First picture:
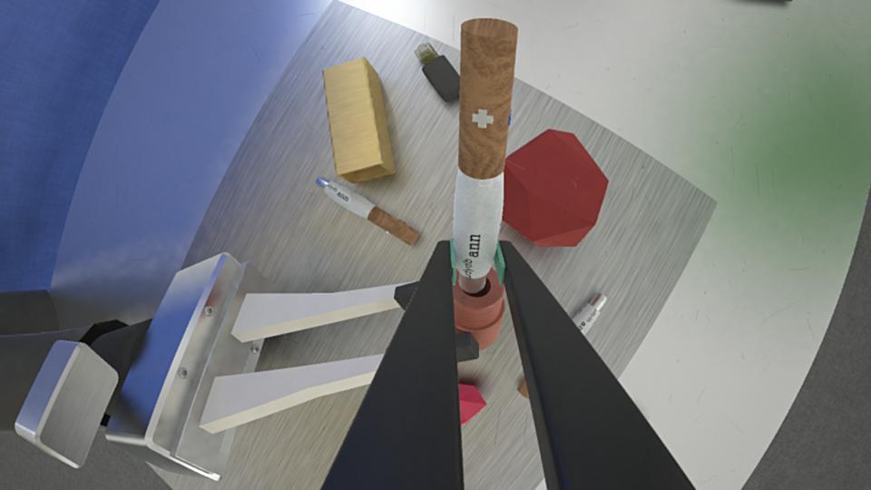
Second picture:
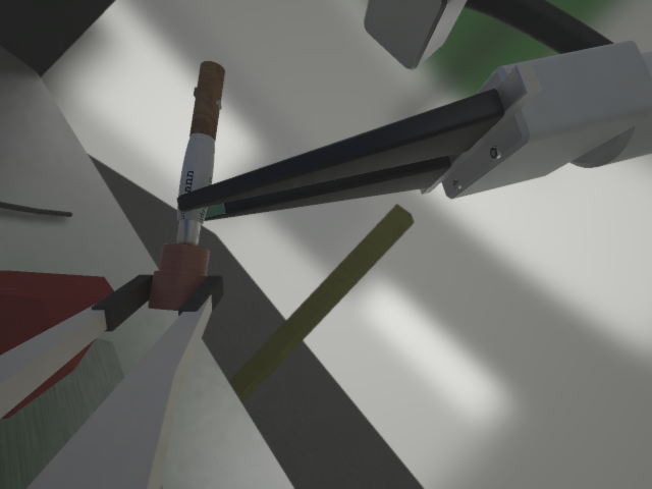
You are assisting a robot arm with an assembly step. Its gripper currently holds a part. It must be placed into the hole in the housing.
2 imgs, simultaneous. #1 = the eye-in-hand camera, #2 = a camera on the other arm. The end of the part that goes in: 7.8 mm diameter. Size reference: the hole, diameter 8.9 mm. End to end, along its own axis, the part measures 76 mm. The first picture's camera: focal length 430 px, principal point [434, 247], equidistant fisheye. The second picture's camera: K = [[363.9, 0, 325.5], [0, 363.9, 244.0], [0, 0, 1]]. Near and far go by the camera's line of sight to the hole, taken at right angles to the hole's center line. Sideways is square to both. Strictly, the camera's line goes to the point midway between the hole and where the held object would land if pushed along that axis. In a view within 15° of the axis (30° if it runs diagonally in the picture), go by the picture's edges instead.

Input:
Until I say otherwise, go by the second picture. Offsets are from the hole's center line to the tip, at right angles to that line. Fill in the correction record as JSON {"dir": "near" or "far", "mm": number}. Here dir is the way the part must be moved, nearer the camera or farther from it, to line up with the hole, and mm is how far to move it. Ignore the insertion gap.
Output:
{"dir": "far", "mm": 1.4}
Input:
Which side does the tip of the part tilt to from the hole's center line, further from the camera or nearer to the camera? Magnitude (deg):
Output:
1 degree further
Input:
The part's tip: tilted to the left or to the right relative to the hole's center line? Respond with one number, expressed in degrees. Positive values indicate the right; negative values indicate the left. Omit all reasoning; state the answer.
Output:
1
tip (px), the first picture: [471, 284]
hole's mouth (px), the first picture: [476, 285]
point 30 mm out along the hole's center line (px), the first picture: [485, 213]
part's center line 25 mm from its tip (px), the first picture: [476, 225]
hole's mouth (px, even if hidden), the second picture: [186, 247]
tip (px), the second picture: [186, 245]
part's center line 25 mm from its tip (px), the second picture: [196, 183]
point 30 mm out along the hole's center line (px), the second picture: [198, 175]
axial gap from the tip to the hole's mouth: 0.9 mm
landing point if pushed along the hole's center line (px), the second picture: [186, 247]
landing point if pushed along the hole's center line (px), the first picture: [471, 285]
